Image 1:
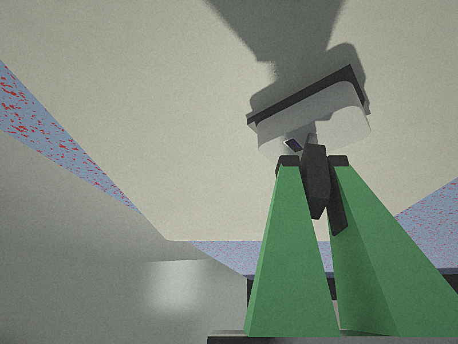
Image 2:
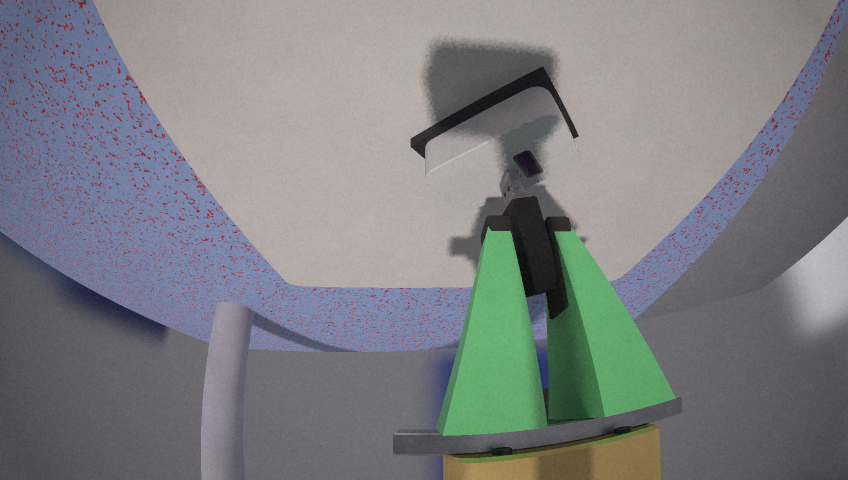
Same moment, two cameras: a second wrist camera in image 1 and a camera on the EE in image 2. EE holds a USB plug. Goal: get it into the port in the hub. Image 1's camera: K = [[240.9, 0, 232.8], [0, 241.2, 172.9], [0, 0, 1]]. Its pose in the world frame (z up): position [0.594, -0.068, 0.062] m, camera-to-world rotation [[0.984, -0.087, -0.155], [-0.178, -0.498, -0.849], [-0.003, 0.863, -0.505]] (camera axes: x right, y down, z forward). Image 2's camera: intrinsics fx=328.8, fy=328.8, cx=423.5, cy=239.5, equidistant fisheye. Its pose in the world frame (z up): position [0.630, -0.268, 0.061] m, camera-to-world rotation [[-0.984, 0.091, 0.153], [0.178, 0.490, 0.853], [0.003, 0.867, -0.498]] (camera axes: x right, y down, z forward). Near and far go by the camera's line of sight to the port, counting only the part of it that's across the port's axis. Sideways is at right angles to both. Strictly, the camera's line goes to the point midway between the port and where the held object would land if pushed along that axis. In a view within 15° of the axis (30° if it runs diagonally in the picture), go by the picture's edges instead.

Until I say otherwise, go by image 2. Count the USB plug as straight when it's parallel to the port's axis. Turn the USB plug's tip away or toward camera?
away
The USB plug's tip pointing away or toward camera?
toward
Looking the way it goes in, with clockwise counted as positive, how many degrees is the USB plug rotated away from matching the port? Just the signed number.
+39
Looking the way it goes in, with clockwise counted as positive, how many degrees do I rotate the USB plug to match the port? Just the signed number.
-39
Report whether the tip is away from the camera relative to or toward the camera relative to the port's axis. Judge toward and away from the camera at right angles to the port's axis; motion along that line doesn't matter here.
Away
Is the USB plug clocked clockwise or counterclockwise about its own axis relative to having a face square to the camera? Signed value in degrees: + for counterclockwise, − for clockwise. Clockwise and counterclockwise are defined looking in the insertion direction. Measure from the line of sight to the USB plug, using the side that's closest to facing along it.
-22
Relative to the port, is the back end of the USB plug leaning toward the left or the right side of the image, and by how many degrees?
Toward the right side, 4 degrees
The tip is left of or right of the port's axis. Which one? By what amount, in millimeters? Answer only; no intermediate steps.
8.3 mm left
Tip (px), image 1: [309, 142]
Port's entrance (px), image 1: [294, 145]
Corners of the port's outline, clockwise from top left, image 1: [284, 141], [293, 138], [303, 149], [295, 152]
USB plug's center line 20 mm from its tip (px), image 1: [311, 168]
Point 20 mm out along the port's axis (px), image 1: [299, 177]
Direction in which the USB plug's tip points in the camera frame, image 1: [0.17, -0.72, 0.68]
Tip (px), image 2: [508, 177]
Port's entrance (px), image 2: [528, 164]
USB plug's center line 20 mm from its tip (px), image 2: [522, 228]
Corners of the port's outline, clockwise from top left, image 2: [514, 157], [527, 151], [541, 171], [529, 176]
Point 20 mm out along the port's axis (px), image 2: [539, 209]
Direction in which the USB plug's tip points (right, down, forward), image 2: [-0.17, -0.94, 0.29]
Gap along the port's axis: 1.7 mm
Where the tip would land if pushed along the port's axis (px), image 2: [507, 173]
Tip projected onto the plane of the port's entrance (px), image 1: [309, 139]
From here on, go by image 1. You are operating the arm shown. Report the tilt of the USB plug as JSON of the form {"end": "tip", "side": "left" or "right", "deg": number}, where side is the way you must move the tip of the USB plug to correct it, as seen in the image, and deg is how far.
{"end": "tip", "side": "left", "deg": 5}
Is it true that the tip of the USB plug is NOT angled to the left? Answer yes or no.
yes
